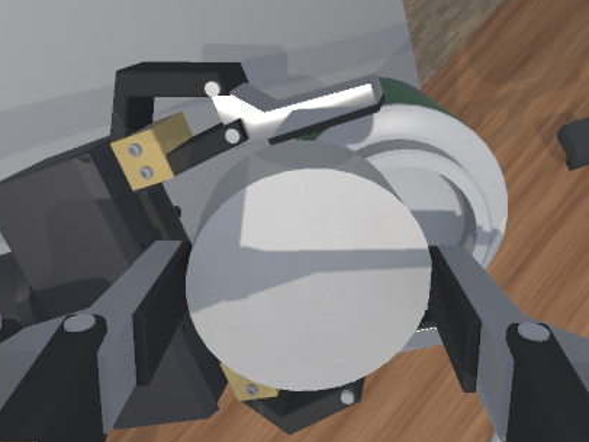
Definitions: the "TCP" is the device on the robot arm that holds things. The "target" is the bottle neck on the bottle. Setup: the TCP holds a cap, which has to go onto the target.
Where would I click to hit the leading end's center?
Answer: (302, 239)
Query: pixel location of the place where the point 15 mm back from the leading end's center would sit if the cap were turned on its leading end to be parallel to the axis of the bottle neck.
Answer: (301, 264)
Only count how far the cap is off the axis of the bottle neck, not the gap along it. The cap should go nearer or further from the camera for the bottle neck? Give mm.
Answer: Further, 6.1 mm.
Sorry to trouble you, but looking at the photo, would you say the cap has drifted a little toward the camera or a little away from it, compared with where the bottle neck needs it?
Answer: toward
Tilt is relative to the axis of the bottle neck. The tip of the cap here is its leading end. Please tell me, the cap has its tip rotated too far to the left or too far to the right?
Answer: Too far to the left.
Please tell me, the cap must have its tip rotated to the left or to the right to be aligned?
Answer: To the right.
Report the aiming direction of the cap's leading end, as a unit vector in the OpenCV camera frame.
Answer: [-0.09, -0.26, 0.96]
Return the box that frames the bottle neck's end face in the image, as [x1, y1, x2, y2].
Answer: [318, 153, 488, 311]
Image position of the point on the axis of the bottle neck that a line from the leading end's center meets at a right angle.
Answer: (406, 244)
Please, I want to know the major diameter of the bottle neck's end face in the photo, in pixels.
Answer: 172
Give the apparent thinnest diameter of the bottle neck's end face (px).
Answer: 156
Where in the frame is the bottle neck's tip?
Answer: (403, 236)
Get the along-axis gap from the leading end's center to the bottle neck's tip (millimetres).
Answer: 5.6
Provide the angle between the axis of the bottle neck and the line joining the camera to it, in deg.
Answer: 25
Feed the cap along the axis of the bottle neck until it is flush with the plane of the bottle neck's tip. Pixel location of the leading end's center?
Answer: (303, 231)
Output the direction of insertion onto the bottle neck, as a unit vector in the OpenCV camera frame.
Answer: [0.01, -0.26, 0.97]
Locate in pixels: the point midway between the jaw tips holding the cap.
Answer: (309, 270)
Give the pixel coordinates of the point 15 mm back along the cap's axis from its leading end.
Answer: (307, 264)
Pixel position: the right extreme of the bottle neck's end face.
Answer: (489, 223)
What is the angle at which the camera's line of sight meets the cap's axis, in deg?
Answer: 25
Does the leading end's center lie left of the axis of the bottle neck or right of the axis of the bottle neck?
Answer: Left
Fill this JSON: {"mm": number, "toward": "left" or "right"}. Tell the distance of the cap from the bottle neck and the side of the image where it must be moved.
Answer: {"mm": 27.7, "toward": "right"}
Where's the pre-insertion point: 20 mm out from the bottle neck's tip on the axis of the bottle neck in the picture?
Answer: (416, 269)
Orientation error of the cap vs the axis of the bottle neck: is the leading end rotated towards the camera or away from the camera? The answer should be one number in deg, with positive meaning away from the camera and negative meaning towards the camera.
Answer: -1
